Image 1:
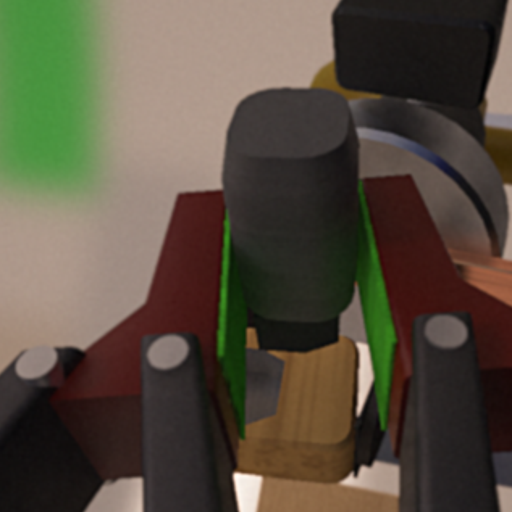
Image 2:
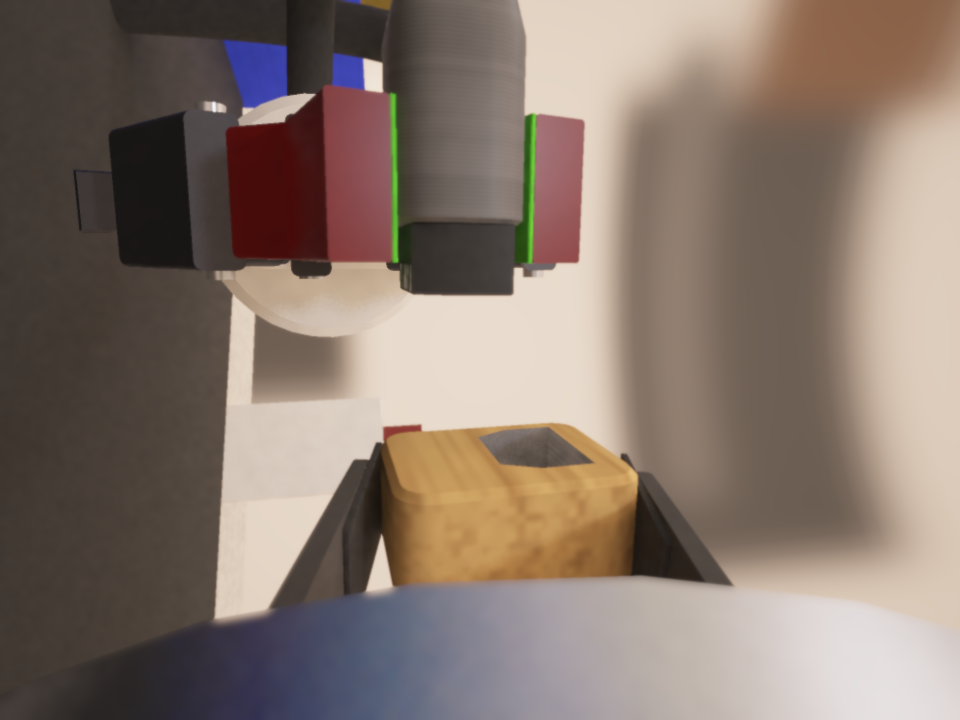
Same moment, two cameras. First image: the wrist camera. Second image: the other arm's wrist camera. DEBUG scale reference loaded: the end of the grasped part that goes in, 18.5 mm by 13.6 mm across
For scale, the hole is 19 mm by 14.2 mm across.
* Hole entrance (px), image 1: (248, 384)
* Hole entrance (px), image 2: (529, 446)
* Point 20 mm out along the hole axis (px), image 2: (533, 324)
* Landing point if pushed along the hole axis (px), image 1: (309, 387)
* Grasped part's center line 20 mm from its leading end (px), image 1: (297, 231)
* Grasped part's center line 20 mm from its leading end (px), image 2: (451, 152)
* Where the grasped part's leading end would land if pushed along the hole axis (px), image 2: (450, 453)
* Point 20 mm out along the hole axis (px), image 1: (236, 327)
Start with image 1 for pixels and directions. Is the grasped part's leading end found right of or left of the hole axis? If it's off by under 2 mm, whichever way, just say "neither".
Right
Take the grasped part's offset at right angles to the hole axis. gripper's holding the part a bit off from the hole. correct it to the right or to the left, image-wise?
to the left
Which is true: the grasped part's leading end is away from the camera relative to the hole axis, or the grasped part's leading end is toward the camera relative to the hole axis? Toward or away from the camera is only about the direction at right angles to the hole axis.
Toward
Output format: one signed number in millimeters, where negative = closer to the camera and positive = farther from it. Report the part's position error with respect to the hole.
-3
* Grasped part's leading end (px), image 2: (450, 291)
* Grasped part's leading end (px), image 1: (304, 312)
